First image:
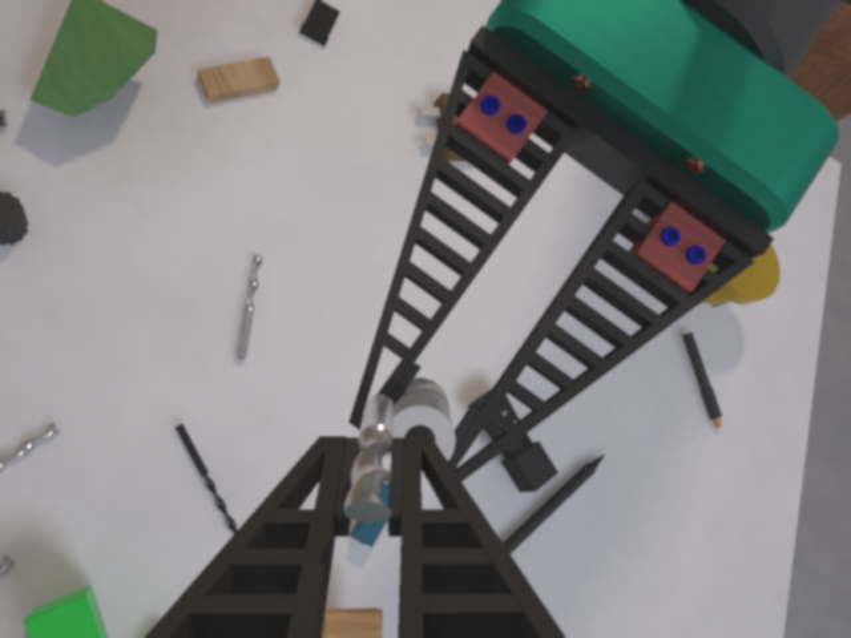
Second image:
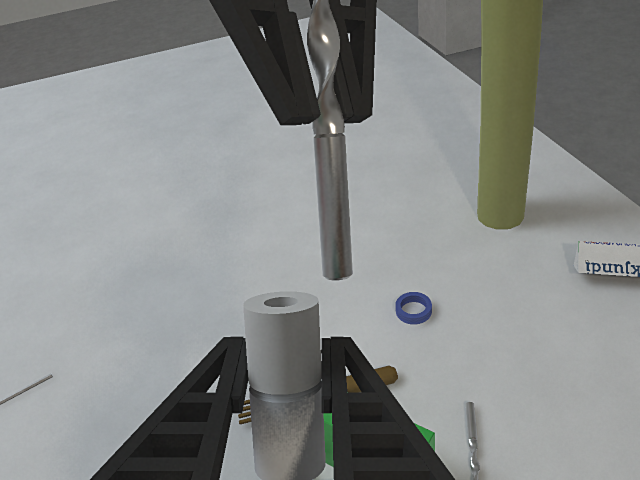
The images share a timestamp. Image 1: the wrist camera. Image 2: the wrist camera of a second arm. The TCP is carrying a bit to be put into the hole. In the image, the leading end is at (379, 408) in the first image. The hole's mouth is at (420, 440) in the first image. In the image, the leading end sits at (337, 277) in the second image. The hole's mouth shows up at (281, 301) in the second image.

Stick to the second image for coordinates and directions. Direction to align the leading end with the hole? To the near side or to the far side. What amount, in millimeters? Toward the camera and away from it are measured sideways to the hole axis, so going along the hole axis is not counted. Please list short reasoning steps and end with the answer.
The second image: leading end at (337, 277), hole at (281, 301)
The first image: leading end at (379, 408), hole at (420, 440)
Let g be the gap along the axis, d the offset away from the second image's camera, and s the offset to the right in the second image
s ≈ 12.0 mm
In the second image it looks 4.3 mm out along the axis: 0.96 g + 0.29 d - 0.02 s = 4.3
In the first image it looks -7.0 mm out along the axis: 0.25 g + 0.8 d - 0.54 s = -7.0
Solving: g = 5.4 mm, d = -2.3 mm
Answer: 2.3 mm to the far side

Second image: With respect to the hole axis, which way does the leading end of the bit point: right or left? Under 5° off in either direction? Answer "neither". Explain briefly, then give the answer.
Leading end at (337, 277)
50 mm back along its center line: (322, 19)
If it were straight, that would be at (328, 20)
The difference has a component of 6.4 px left
At about 5.31 px/mm, that's 6.4 / 5.31 = 1.2 mm
Its back end leans asin(1.2 / 50) = 1° that way, so its leading end points right
Answer: neither

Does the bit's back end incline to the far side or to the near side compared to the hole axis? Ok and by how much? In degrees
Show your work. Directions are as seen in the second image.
Leading end at (337, 277)
50 mm back along its center line: (322, 19)
If it were straight, that would be at (328, 20)
The difference has a component of 0.8 px to the near side
At about 1.07 px/mm, that's 0.8 / 1.07 = 0.7 mm
Its back end leans asin(0.7 / 50) = 1° that way, so its leading end points to the far side
Answer: 1° to the near side
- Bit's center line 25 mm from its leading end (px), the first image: (376, 436)
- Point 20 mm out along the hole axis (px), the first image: (420, 466)
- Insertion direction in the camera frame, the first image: [-0.01, -0.09, 1.00]
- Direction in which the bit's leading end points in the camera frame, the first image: [-0.04, -0.09, 1.00]
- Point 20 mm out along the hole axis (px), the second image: (275, 207)
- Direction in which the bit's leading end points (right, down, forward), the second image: [0.07, 0.98, 0.20]
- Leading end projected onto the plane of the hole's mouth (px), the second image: (338, 302)
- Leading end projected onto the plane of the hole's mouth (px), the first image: (380, 403)
